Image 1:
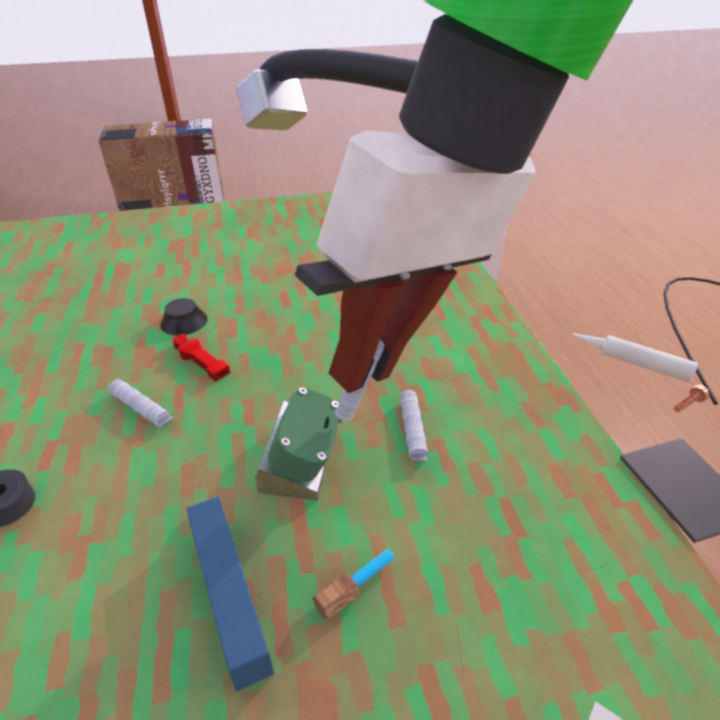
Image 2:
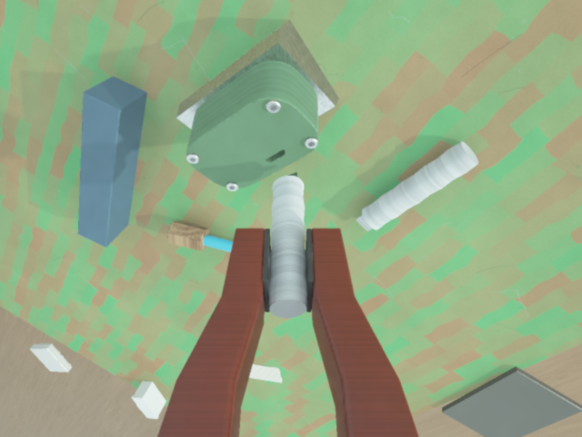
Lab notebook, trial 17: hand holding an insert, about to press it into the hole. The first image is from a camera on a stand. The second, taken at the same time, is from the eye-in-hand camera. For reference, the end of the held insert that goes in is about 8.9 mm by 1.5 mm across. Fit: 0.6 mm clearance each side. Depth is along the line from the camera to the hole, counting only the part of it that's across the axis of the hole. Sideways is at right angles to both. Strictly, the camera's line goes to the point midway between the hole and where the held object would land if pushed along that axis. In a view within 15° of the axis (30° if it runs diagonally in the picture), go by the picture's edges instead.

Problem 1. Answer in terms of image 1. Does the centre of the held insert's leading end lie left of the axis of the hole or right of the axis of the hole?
right
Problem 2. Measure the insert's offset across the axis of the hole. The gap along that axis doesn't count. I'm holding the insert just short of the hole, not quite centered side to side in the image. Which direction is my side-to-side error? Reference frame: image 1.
Rightward.
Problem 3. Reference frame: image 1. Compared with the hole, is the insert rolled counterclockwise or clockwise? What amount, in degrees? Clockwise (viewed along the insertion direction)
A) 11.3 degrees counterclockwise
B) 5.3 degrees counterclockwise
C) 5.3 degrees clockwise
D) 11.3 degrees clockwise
D
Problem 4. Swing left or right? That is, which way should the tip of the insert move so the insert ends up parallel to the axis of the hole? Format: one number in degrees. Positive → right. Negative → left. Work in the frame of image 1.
-5.9
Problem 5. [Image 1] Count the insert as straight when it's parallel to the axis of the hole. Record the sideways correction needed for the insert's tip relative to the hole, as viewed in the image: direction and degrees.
Left, 5.9°
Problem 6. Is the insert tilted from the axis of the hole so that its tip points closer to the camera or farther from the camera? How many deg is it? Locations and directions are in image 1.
closer, 4.3 degrees
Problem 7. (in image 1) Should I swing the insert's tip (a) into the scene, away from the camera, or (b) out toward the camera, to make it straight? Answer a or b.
a
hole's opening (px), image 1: (327, 422)
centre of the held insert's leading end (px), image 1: (341, 419)
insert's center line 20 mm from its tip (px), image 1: (351, 396)
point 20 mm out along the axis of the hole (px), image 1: (338, 402)
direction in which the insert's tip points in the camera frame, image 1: [-0.32, 0.75, 0.57]
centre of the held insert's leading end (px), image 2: (288, 176)
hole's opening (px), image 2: (275, 156)
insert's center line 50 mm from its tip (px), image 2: (288, 280)
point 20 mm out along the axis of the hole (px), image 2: (273, 195)
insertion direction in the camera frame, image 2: [0.02, -0.82, 0.58]
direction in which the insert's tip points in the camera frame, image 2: [0.00, -0.74, 0.67]
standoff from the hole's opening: 6.3 mm
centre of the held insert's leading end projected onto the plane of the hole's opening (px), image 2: (288, 165)
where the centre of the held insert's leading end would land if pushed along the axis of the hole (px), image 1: (337, 426)
